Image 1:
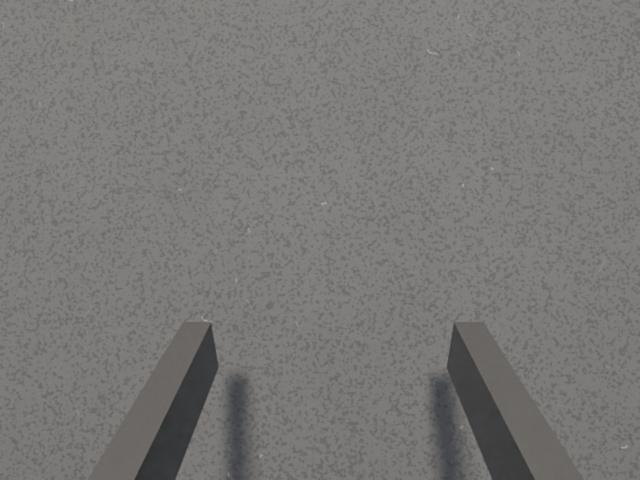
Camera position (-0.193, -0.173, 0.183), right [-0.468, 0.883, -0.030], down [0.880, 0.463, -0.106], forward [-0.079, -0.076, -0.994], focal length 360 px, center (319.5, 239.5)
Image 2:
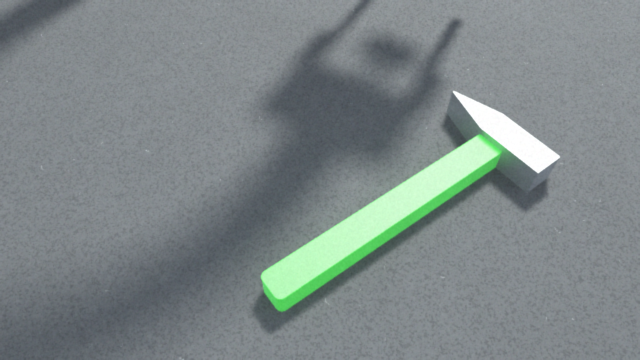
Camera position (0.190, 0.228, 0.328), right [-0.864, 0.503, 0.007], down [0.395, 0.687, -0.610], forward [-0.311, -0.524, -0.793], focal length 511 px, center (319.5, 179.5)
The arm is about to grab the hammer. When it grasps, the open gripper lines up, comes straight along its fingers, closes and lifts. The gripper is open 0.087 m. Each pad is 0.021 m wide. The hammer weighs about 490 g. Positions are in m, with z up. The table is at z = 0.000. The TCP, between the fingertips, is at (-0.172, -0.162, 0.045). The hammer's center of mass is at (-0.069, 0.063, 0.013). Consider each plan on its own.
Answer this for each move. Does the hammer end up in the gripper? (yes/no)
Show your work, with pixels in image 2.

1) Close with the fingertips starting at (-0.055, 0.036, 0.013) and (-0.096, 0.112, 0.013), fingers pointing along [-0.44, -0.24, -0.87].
Open fingertips: (455, 136) and (559, 180)
Their height above the table: 0.013 m
Way in: clear.
The fingers overlap it by 0.019 m from their tips.
Width at the pads: 0.070 m
Once gripped, the pads press on it about 20° from head-on.
Weight: about 490 g
Center of mass: (490, 151)
The pads can hold that.
Answer: yes

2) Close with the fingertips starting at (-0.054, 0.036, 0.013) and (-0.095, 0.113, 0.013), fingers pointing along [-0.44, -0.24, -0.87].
Open fingertips: (455, 136) and (559, 180)
Their height above the table: 0.013 m
Way in: clear.
The fingers overlap it by 0.018 m from their tips.
Width at the pads: 0.069 m
Once gripped, the pads press on it about 20° from head-on.
Weight: about 490 g
Center of mass: (490, 151)
The pads can hold that.
Answer: yes

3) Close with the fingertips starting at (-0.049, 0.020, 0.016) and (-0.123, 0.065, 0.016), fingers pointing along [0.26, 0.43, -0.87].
Open fingertips: (438, 124) and (541, 126)
Their height above the table: 0.016 m
Way in: clear.
The fingers overlap it by 0.018 m from their tips.
Width at the pads: 0.039 m
Once gripped, the pads press on it about 10° from head-on.
Weight: about 490 g
Center of mass: (490, 151)
The pads can hold that.
Answer: yes

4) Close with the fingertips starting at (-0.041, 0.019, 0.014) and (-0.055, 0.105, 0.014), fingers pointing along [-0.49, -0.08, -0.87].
Open fingertips: (430, 129) and (514, 193)
Their height above the table: 0.014 m
Way in: clear.
The fingers overlap it by 0.013 m from their tips.
Width at the pads: 0.024 m
Once gripped, the pads press on it head-on.
Weight: about 490 g
Center of mass: (490, 151)
The pads can hold that.
Answer: yes

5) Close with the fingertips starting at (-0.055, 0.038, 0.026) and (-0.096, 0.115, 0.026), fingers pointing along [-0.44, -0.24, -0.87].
Open fingertips: (460, 127) and (568, 171)
Their height above the table: 0.026 m
Way in: clear.
The fingers overlap it by 0.006 m from their tips.
They meet a corner or a slope.
That's too steep for friction to hold.
Answer: no
